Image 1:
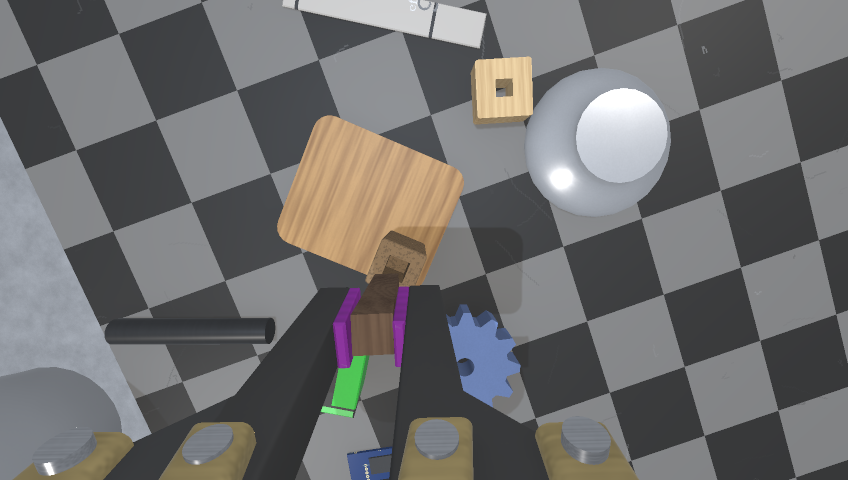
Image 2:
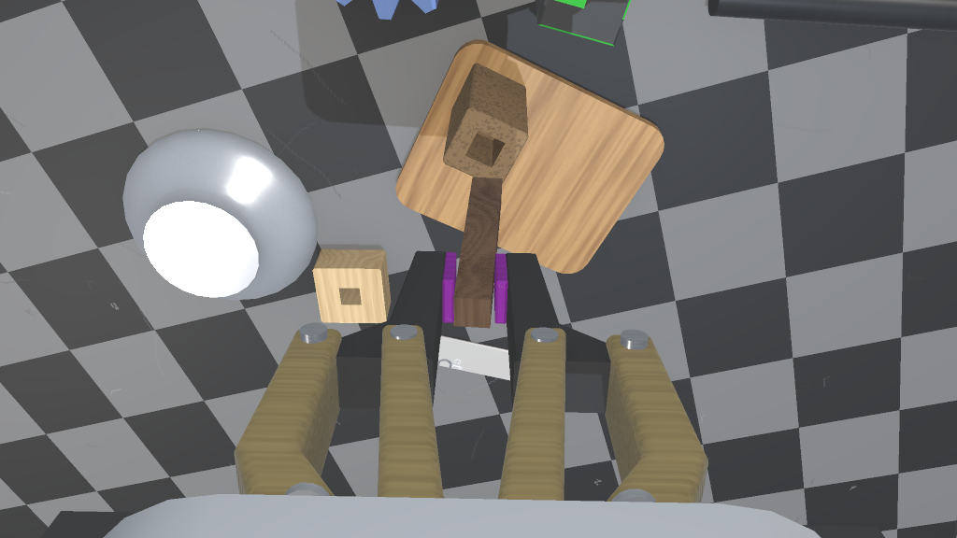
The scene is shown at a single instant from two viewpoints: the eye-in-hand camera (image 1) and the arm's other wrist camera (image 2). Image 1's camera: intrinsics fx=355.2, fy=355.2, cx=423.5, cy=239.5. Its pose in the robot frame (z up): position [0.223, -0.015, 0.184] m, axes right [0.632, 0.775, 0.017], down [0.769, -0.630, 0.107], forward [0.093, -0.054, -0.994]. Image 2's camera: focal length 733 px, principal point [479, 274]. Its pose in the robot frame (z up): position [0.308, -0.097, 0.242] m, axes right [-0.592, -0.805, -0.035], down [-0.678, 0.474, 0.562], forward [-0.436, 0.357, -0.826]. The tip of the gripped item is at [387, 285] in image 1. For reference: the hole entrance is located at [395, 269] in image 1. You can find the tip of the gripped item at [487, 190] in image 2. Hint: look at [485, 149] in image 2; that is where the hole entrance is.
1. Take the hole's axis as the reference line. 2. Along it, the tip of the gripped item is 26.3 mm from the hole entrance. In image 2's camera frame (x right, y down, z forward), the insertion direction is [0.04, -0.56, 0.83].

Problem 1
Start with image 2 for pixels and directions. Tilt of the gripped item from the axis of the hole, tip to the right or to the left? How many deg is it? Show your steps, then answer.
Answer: Tip at [487, 190]
30 mm back along its center line: [478, 257]
If it were straight, that would be at [483, 252]
The difference has a component of 4.3 px to the left
At about 4.36 px/mm, that's 4.3 / 4.36 = 1.0 mm
Its tail end leans asin(1.0 / 30) = 2° that way, so its tip points to the right
=> right, 2°

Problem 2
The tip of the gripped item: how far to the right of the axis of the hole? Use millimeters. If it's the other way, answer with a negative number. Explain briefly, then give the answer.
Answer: Tip at [487, 190], hole at [485, 149]
Gap along the axis ≈ 26.3 mm
Pushed straight in, it lands at [489, 148]
Its miss has a component of 4.4 px to the right
Scale that way ≈ 3.42 px/mm
Offset = 4.4 / 3.42 = 1.3 mm
=> 1.3

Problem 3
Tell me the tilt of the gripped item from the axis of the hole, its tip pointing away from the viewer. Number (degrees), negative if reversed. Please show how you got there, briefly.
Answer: If it were straight, the gripped item would be seen about 28° from end-on
It's seen about 31° from end-on
Its tail end leans 31 - 28 = 3° away from the viewer, so its tip points toward the viewer
=> -3

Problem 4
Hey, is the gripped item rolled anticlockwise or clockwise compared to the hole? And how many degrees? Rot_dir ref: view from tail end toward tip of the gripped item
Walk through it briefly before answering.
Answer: Across its tip, its midline runs from [472, 189] to [501, 191]
Matched to the hole, that would run from [473, 184] to [500, 196]
So it's rolled about 24° anticlockwise
=> anticlockwise, 24°

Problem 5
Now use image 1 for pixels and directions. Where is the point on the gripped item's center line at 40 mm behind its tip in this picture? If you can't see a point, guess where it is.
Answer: [376, 319]

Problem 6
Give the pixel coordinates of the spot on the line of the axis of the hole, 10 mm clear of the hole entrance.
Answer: [394, 274]

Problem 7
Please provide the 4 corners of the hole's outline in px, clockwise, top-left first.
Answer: [389, 254], [410, 263], [401, 283], [381, 275]

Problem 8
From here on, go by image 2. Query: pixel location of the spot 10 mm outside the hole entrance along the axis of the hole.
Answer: [483, 164]

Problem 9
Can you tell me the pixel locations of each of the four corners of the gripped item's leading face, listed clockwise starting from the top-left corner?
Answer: [472, 176], [502, 178], [501, 203], [472, 202]

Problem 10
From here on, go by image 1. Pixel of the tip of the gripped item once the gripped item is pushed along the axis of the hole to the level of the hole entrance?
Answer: [392, 270]
